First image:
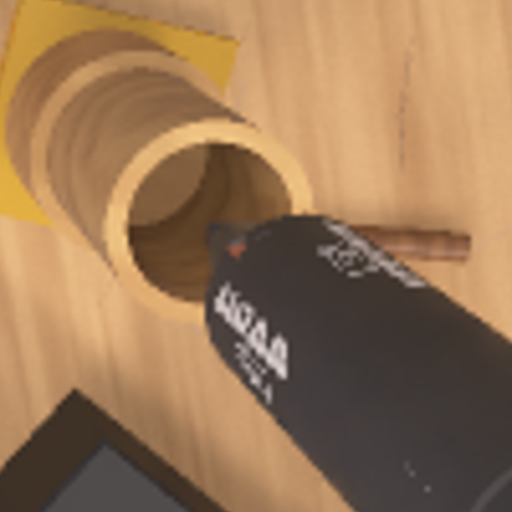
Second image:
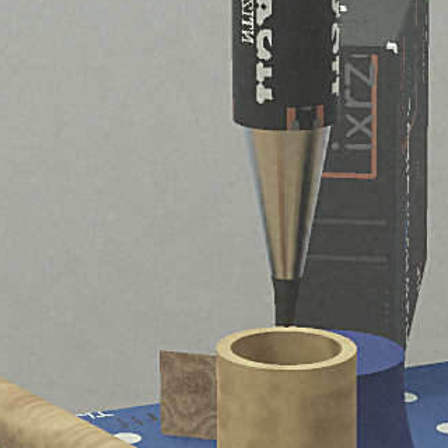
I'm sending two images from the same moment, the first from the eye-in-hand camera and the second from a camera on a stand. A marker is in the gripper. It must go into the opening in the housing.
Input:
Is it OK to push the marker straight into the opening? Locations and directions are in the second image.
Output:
Yes. It's lined up and straight, so push it straight in.
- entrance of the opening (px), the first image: (209,223)
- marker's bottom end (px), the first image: (215,229)
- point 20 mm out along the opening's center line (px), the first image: (255,265)
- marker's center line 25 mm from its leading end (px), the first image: (275,284)
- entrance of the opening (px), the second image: (286,347)
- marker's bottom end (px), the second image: (286,325)
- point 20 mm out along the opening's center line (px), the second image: (285,220)
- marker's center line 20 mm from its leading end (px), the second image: (286,198)
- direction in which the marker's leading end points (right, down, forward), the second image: [0.04, 0.97, 0.22]
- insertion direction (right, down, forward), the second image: [0.04, 0.97, 0.22]
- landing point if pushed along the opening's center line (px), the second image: (286,347)
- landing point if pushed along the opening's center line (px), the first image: (207,223)
